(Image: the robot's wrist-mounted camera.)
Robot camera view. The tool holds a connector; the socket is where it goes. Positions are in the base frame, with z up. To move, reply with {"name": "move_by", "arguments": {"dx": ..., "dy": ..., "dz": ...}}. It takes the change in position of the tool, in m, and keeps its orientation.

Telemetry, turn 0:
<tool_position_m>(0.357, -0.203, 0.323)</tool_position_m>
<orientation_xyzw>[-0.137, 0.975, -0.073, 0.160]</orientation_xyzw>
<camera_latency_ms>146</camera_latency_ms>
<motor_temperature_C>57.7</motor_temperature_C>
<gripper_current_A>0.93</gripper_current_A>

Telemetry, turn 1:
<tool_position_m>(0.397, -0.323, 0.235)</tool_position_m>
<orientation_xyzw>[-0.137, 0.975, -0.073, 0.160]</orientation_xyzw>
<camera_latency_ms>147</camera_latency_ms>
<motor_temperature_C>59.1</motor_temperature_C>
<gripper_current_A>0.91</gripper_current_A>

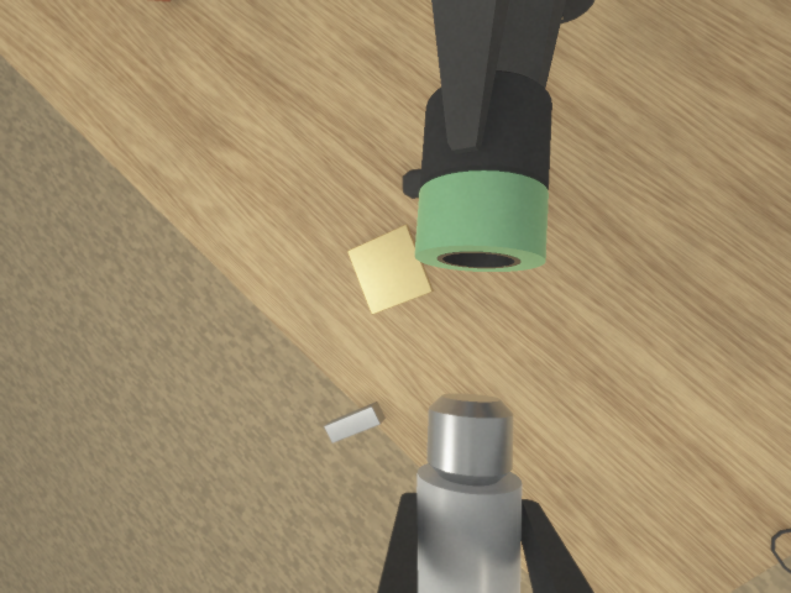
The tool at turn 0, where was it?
(0.357, -0.203, 0.323)
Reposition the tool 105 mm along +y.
{"name": "move_by", "arguments": {"dx": 0.000, "dy": 0.105, "dz": 0.000}}
